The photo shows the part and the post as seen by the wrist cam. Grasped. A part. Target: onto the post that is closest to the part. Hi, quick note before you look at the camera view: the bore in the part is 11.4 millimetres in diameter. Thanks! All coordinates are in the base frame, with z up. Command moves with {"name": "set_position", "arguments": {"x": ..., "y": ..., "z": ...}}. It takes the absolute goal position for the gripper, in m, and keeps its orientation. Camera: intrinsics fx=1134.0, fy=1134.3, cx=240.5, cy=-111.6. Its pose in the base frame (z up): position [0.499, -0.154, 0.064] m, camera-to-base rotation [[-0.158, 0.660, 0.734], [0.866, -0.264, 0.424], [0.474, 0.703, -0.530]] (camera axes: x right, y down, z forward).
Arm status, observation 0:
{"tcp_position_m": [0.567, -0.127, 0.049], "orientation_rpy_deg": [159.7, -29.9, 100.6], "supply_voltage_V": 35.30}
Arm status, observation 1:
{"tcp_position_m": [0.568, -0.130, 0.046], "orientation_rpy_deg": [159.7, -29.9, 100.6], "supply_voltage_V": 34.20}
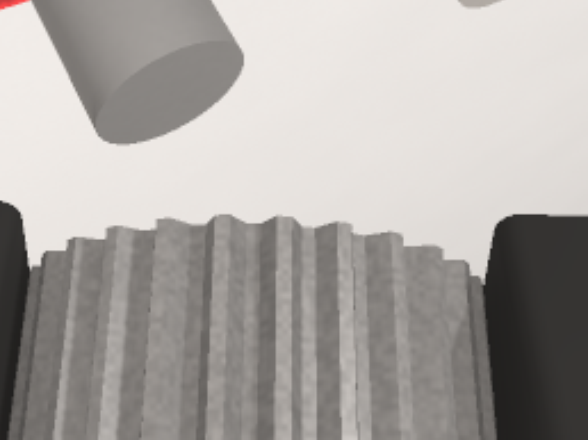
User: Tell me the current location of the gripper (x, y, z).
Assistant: [0.568, -0.130, 0.046]
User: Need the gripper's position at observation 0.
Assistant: [0.567, -0.127, 0.049]
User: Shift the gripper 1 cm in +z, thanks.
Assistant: {"name": "set_position", "arguments": {"x": 0.568, "y": -0.130, "z": 0.056}}
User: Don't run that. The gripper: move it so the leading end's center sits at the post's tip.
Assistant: {"name": "set_position", "arguments": {"x": 0.567, "y": -0.129, "z": 0.032}}
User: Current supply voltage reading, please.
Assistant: 34.20 V
